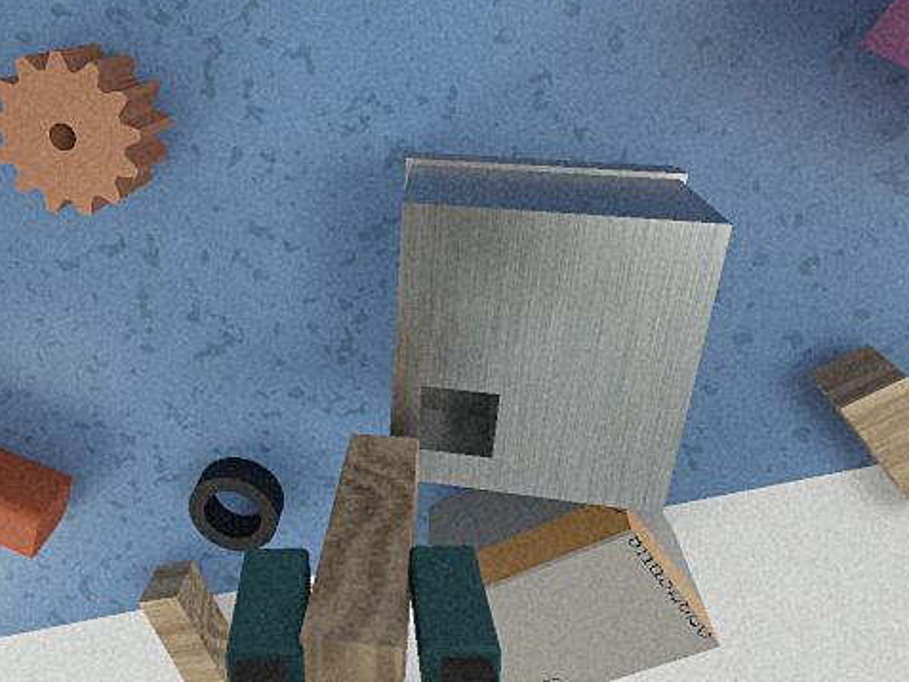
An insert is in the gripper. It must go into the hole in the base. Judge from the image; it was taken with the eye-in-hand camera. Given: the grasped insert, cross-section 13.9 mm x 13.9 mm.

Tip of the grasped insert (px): (384, 465)
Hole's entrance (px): (457, 422)
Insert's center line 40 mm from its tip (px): (359, 625)
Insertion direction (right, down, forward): [0.18, -0.34, 0.92]
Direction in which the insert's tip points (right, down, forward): [0.17, -0.26, 0.95]
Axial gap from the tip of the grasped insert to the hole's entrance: 4.8 mm
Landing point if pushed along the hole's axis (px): (386, 449)

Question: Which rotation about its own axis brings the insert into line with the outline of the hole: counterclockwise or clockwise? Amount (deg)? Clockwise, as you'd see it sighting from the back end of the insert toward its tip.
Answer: Clockwise, 3 degrees

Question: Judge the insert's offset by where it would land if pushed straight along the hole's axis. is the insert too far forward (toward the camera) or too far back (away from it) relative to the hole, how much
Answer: too far back, 9.2 mm

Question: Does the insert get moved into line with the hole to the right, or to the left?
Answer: right

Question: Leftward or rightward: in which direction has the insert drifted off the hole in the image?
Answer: Leftward

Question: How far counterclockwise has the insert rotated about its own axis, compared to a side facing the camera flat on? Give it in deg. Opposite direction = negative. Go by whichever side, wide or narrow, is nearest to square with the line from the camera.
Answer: 8

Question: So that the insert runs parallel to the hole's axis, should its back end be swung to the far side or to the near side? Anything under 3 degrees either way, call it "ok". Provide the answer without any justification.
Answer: Far side

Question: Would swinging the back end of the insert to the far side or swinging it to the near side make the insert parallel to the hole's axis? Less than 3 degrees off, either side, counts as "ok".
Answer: Far side
